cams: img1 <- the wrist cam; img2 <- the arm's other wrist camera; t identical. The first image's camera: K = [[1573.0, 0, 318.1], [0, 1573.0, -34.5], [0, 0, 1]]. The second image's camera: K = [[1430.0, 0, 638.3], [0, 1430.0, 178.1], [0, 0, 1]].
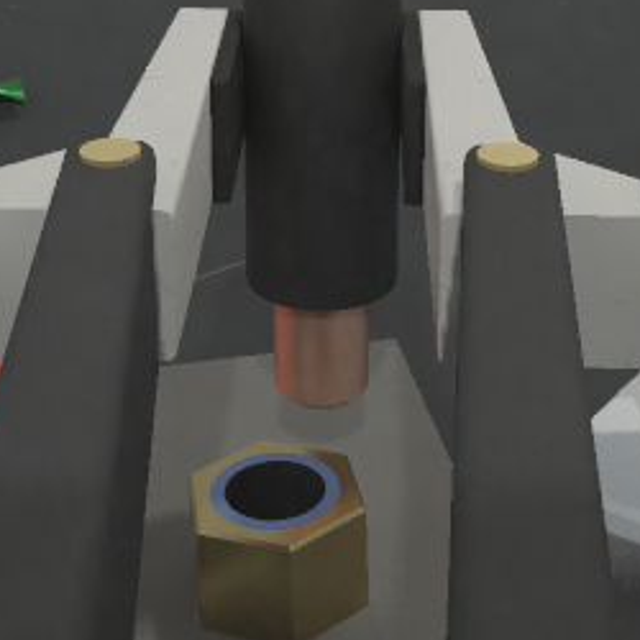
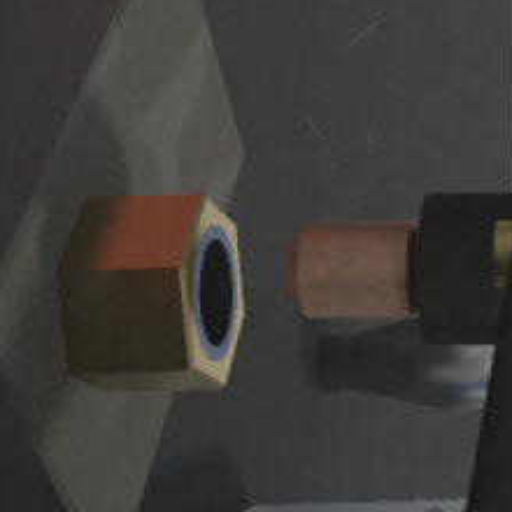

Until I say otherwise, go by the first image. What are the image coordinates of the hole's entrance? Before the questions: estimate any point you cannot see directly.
(274, 489)
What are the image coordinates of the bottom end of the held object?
(321, 392)
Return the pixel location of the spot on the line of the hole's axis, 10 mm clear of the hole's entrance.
(270, 403)
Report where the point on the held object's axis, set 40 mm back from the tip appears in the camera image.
(322, 41)
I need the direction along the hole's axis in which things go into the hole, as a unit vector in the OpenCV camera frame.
[0.03, 0.96, 0.27]
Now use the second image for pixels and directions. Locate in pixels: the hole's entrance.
(216, 292)
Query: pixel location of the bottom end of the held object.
(294, 268)
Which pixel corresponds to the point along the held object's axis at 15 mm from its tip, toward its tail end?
(437, 268)
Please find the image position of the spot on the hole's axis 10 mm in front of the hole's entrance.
(319, 289)
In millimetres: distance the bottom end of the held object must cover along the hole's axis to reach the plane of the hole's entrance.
4.7 mm
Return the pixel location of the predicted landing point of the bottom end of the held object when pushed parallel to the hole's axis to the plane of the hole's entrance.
(250, 270)
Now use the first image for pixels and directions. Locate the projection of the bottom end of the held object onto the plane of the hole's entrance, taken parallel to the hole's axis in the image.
(323, 430)
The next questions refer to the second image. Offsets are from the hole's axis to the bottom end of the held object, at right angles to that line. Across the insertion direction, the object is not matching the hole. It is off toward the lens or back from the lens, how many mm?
Back from the lens, 11.6 mm.
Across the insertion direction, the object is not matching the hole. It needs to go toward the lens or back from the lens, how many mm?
Toward the lens, 11.6 mm.
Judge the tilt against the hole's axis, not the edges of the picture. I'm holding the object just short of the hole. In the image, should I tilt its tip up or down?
Down
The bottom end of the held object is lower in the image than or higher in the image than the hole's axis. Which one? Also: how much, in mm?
higher, 2.2 mm
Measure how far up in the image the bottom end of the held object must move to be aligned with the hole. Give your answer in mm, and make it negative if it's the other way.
-2.2
